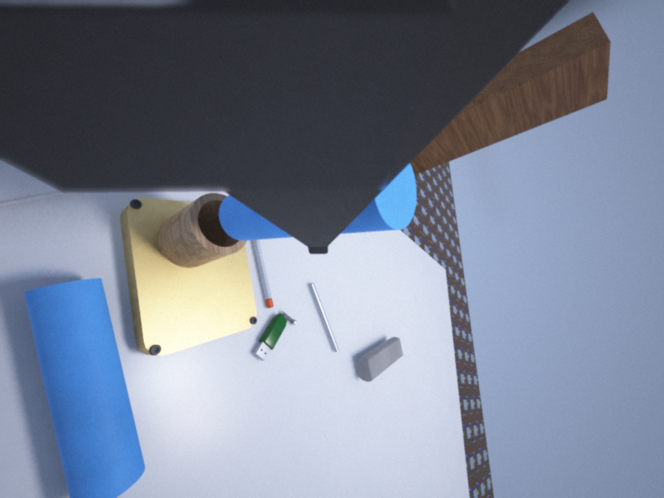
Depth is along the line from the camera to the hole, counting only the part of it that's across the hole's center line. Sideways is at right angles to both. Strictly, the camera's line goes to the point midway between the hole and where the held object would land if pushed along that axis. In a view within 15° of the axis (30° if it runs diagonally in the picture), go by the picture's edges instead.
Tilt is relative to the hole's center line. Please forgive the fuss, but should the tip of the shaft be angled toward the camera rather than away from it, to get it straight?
Yes
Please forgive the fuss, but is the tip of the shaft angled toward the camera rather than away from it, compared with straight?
No
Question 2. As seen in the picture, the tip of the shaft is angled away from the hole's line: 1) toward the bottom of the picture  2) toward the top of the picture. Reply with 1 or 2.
2
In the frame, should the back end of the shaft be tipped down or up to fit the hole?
up
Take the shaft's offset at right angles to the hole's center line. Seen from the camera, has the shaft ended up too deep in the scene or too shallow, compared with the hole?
Too deep
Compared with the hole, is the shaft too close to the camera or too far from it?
Too far
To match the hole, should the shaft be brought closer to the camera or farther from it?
Closer
